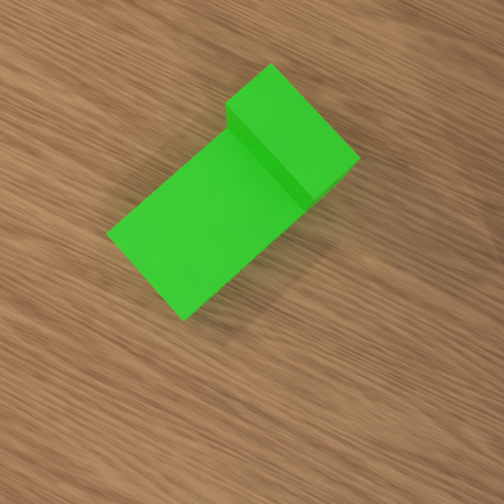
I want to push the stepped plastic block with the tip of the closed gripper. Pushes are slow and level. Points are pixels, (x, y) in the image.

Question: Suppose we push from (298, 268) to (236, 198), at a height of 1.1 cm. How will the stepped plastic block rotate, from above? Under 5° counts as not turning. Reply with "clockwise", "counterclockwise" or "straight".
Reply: clockwise
